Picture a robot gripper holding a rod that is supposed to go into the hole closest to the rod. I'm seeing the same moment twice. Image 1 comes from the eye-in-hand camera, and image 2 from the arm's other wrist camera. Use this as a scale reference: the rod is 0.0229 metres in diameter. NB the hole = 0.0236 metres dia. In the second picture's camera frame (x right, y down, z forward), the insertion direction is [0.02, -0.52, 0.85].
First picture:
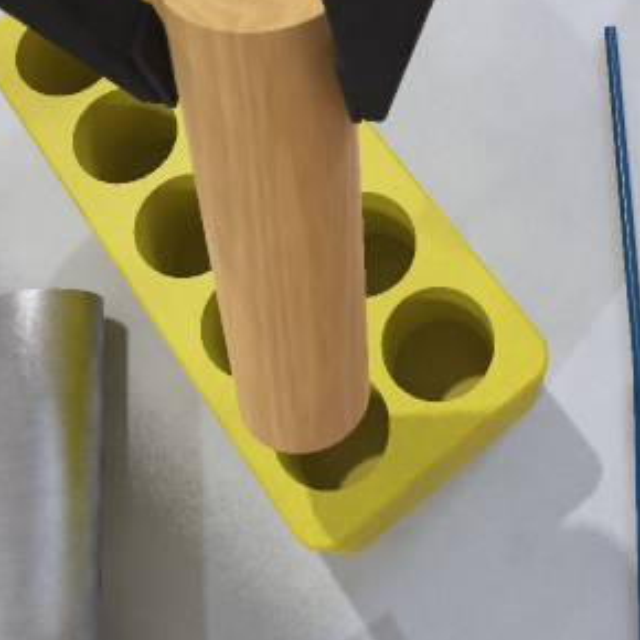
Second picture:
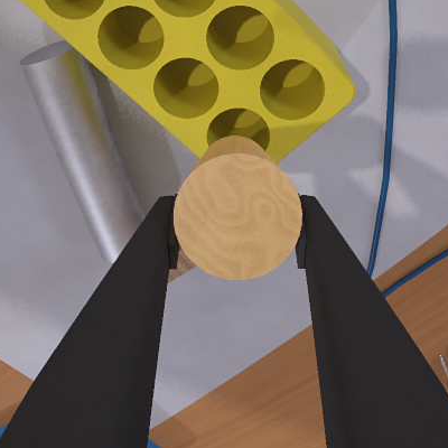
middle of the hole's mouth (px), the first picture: (331,428)
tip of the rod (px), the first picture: (304,393)
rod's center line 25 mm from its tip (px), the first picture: (294,307)
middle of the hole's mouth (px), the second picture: (238,137)
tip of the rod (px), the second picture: (235,170)
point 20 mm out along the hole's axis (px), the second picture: (238,162)
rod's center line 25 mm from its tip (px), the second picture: (235,178)
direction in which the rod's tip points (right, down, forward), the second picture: [0.01, -0.13, 0.99]
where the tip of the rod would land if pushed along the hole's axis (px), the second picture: (235,131)
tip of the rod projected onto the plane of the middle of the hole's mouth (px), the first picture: (327,415)
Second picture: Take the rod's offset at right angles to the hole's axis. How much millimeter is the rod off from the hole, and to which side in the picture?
1.2 mm to the left
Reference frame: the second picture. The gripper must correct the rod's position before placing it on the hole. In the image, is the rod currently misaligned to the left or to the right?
To the left
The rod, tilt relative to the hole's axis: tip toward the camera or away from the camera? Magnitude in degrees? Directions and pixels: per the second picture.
away, 24°
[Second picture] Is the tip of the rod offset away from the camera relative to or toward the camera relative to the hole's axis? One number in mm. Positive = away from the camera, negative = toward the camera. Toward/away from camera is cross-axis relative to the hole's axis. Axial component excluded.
-2.4
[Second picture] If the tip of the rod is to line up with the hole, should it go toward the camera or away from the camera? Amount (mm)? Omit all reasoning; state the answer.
away, 2.4 mm
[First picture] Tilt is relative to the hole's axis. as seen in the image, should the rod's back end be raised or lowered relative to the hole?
it should be lowered.
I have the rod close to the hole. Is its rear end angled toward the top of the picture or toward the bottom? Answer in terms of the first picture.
Top
